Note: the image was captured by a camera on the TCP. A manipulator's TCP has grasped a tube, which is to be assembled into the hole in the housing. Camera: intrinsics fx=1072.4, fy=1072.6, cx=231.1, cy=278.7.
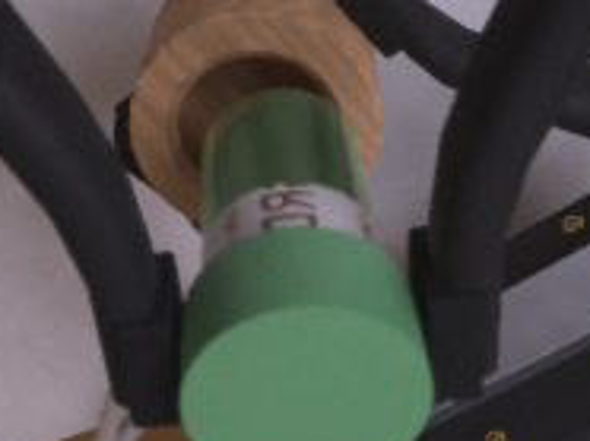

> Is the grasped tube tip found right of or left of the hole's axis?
Right
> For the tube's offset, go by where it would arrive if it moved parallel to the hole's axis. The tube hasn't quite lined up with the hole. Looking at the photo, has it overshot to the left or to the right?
It has overshot to the right.
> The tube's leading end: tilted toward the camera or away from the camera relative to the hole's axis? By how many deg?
Toward, 2°
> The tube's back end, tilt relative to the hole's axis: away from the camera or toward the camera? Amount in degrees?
Away, 2°
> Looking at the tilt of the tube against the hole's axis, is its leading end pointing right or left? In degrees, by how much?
Left, 5°
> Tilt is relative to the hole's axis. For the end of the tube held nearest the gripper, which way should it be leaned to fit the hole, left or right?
left
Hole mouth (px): (254, 133)
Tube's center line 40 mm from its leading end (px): (299, 342)
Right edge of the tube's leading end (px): (350, 156)
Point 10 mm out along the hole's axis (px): (251, 167)
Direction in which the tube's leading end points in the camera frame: [-0.02, -0.62, 0.79]
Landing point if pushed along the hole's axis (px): (281, 130)
